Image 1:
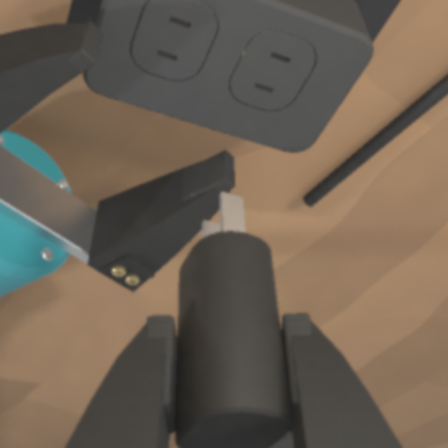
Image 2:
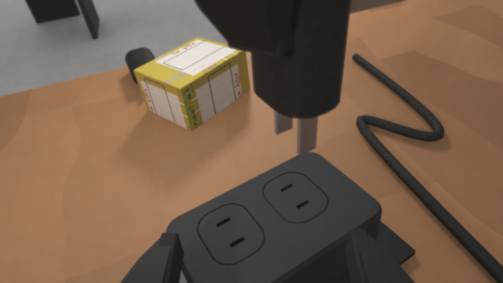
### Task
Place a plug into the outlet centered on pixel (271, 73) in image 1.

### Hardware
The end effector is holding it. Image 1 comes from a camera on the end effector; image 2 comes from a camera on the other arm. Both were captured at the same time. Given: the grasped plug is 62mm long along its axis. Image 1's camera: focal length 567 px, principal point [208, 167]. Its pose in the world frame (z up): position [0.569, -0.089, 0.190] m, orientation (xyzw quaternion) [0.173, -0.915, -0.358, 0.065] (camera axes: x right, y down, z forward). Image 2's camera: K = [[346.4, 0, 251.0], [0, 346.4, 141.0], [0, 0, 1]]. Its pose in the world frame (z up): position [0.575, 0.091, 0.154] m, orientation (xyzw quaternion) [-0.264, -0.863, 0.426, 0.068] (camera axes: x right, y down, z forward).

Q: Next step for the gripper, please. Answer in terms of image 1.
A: Tilt the plug's tail end 2 deg towards the camera, pivoting on its leading end. Move the plug 18 mm right and 10 mm towards the camera. Then slide it straight in.

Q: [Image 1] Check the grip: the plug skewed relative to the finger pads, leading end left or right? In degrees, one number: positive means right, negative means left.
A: -1

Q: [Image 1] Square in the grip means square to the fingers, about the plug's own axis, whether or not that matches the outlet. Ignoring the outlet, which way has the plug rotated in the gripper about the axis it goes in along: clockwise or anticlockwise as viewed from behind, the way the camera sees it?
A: clockwise

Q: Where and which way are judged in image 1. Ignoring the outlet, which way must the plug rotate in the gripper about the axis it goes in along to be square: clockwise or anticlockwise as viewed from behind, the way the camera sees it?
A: anticlockwise
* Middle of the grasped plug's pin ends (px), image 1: [221, 209]
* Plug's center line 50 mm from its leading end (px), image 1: [229, 382]
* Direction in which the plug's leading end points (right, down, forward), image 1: [-0.02, -0.70, 0.71]
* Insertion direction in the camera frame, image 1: [0.00, -0.68, 0.73]
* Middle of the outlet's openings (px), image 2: [294, 195]
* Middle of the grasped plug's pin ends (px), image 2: [294, 141]
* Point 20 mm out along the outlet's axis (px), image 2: [293, 164]
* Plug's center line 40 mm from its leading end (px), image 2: [296, 19]
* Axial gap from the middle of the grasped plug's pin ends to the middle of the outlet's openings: 50 mm
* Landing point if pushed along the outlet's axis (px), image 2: [298, 233]
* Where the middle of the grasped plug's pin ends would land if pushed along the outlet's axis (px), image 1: [220, 103]
